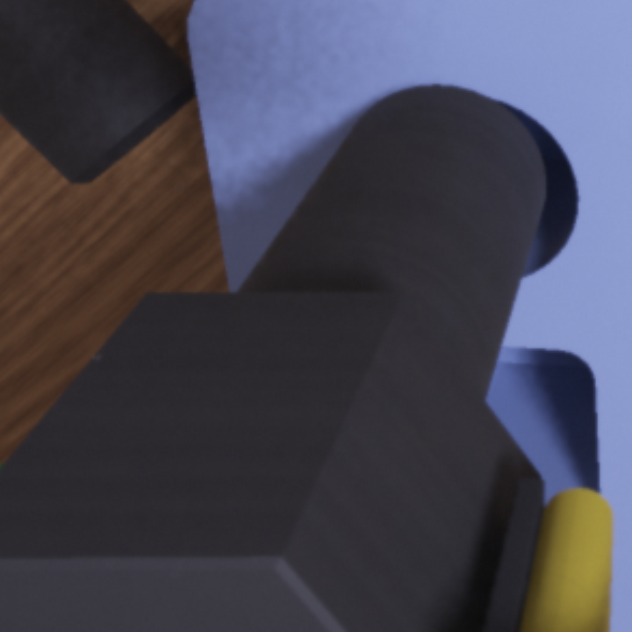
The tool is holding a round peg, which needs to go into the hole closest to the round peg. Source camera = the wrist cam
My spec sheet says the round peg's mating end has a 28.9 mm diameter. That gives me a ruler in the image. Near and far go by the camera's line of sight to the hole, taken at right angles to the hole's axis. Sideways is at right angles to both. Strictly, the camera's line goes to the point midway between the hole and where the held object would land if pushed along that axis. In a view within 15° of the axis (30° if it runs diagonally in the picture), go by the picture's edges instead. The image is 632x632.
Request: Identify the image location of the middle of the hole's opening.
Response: [475, 192]
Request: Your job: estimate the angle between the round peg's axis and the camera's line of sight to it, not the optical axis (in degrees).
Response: 26
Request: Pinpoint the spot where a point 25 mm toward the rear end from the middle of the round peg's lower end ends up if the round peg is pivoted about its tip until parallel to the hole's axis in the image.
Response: [386, 258]
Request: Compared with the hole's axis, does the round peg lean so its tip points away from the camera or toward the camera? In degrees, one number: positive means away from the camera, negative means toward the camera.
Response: 5
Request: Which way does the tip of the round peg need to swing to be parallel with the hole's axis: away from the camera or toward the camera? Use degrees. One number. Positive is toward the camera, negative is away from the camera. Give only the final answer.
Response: 5
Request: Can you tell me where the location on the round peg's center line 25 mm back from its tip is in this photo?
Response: [408, 253]
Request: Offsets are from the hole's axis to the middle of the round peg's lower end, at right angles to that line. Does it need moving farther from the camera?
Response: Yes.
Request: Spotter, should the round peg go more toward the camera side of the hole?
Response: No
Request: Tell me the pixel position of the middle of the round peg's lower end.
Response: [446, 174]
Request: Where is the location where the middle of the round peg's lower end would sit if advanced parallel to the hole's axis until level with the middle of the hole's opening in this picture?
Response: [450, 169]
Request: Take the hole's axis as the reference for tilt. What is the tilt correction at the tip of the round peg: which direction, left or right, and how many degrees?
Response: Right, 4°
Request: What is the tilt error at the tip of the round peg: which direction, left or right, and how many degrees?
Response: Left, 4°
